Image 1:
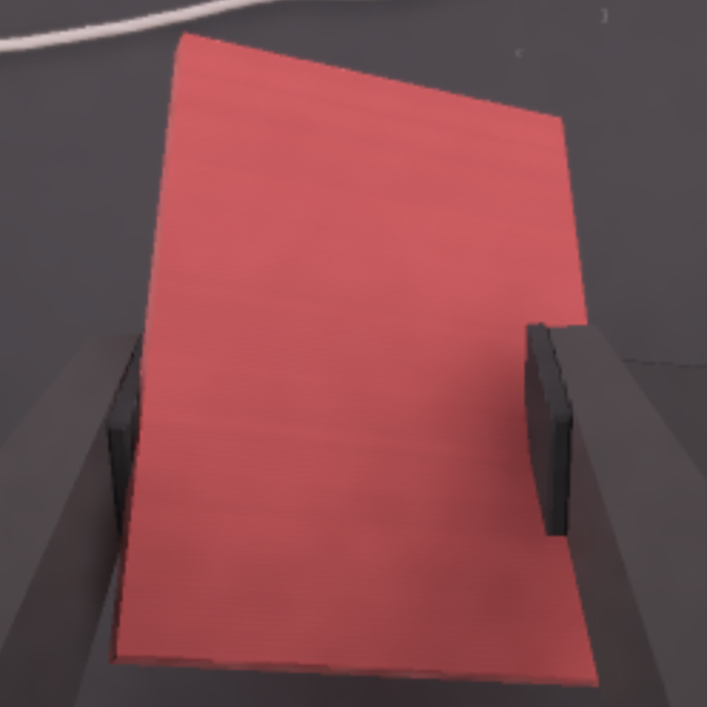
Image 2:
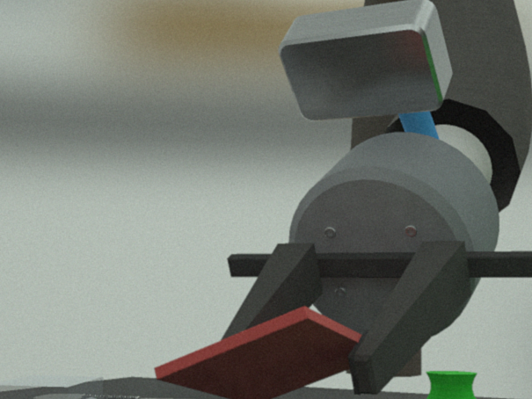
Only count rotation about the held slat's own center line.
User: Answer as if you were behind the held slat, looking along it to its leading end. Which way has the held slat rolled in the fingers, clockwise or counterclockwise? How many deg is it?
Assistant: clockwise, 22°

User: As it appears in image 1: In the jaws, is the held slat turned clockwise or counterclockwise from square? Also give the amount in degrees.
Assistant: clockwise, 22°

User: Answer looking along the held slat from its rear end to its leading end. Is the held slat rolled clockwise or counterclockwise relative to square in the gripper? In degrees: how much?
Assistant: clockwise, 22°
